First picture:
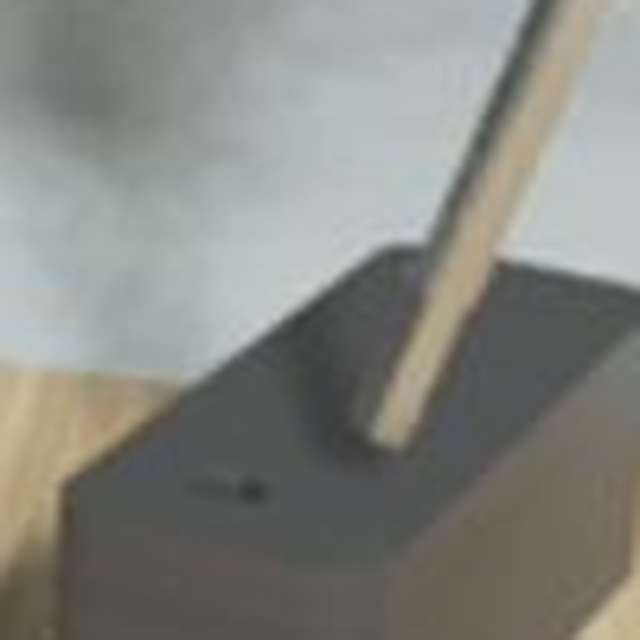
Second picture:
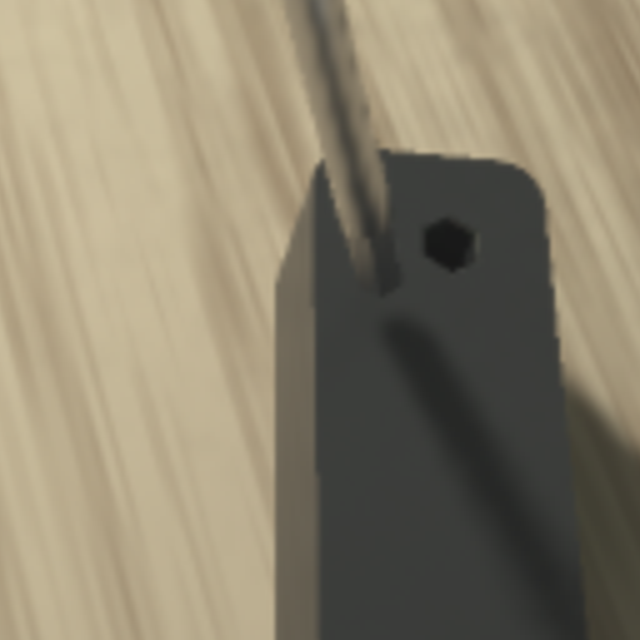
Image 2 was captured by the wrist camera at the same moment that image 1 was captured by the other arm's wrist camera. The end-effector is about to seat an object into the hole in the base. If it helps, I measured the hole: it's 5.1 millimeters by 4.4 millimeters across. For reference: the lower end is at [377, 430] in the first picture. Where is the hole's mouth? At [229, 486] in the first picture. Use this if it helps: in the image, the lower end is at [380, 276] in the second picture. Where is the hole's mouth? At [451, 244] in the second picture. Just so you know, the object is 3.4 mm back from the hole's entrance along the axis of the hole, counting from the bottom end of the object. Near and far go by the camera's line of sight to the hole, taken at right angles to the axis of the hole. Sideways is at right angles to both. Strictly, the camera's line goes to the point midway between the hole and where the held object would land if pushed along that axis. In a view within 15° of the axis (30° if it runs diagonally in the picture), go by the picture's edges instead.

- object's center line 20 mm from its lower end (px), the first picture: [507, 144]
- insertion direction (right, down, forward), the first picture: [-0.07, 0.99, 0.14]
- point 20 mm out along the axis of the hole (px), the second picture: [511, 120]
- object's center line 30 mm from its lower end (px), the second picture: [331, 75]
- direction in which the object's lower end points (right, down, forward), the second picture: [0.19, 0.62, 0.76]
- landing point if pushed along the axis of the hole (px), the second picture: [372, 295]
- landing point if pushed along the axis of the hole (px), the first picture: [373, 484]

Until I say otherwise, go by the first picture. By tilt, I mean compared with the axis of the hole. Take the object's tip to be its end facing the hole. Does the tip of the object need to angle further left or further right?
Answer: Further right

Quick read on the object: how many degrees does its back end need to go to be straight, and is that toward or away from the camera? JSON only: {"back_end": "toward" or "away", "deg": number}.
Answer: {"back_end": "away", "deg": 6}

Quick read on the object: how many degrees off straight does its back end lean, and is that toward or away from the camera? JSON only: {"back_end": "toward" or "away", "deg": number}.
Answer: {"back_end": "toward", "deg": 6}

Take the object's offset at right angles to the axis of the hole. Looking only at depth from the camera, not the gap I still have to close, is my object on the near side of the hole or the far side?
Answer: It's on the far side.

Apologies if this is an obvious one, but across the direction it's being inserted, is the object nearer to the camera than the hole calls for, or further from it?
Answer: further

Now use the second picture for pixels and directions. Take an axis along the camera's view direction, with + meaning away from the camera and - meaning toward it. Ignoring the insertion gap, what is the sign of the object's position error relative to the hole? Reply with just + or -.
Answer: -

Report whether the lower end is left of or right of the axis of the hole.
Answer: left

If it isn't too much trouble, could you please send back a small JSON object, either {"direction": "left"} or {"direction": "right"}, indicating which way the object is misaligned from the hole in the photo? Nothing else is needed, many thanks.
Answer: {"direction": "left"}
